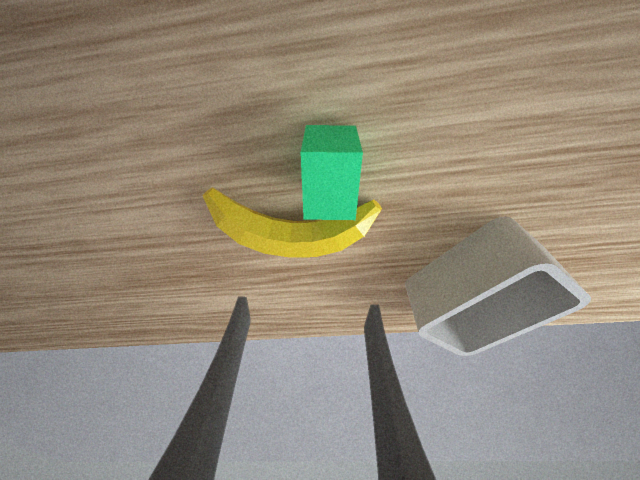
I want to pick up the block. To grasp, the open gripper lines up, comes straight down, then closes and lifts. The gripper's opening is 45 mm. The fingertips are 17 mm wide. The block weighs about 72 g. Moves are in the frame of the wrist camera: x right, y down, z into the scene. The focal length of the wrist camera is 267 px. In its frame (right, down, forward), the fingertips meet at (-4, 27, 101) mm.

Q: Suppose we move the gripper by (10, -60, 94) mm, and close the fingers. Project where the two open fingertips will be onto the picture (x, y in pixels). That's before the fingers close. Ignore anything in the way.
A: (296, 193) and (357, 197)

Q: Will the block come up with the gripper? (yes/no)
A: yes
